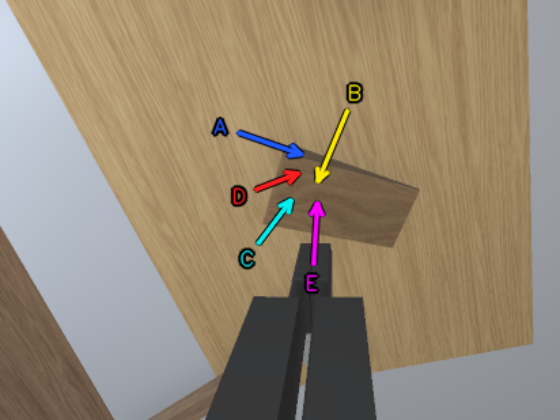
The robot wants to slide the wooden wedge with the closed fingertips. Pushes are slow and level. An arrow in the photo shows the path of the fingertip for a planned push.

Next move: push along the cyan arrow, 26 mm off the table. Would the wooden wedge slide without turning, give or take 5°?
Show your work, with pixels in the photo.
The push goes from (258, 243) to (291, 200).
In the photo, it goes mostly up.
The center of mass is at (325, 197). Projected to the push's height, it's at (325, 203).
The push's line passes left of the center of mass.
Pushing up, left of the center of mass, turns it clockwise.
Answer: No.
